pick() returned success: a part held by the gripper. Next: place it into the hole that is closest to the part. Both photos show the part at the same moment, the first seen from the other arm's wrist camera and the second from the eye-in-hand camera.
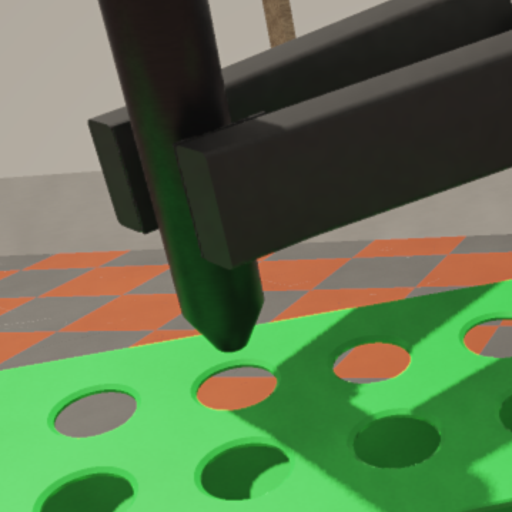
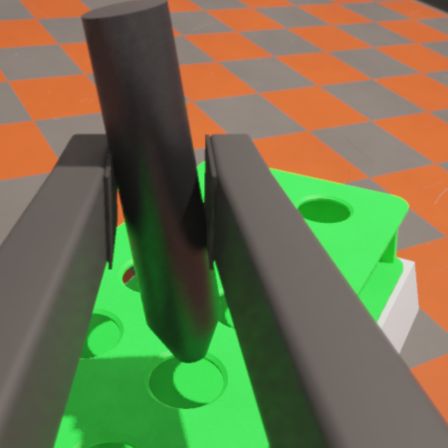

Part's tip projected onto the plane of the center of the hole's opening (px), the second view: (192, 384)
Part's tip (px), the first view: (231, 341)
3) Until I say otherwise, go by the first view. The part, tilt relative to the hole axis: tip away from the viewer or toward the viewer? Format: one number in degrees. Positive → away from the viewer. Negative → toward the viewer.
8
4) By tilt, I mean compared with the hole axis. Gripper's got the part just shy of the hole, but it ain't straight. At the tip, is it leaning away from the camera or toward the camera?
Away
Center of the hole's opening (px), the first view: (235, 383)
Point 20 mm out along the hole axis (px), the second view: (182, 301)
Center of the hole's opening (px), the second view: (185, 376)
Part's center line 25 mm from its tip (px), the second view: (171, 249)
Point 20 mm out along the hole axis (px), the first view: (214, 299)
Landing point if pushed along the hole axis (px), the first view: (240, 376)
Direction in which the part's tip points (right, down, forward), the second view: [0.18, 0.95, 0.26]
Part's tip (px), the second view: (191, 351)
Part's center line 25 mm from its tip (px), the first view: (207, 237)
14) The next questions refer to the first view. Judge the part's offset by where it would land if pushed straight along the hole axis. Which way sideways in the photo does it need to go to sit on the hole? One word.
left
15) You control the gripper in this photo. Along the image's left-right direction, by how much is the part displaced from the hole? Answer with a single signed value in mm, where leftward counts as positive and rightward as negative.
-1.2 mm
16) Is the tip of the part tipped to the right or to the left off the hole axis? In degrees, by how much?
1 degree left
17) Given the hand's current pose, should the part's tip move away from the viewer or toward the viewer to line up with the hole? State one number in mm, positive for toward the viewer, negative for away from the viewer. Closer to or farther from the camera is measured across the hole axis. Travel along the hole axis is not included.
2.3
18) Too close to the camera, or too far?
Too far.
